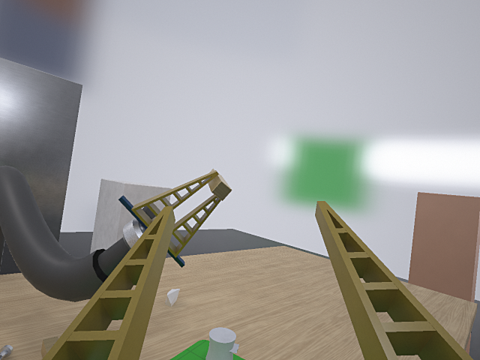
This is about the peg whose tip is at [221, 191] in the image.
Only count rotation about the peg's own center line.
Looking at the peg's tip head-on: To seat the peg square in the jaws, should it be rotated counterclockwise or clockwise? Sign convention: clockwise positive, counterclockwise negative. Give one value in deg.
11
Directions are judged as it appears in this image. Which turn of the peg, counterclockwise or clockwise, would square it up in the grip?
Clockwise
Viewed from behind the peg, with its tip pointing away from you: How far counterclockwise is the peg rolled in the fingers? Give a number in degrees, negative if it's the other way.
-11
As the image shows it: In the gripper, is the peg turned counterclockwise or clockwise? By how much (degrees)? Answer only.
Counterclockwise, 11°
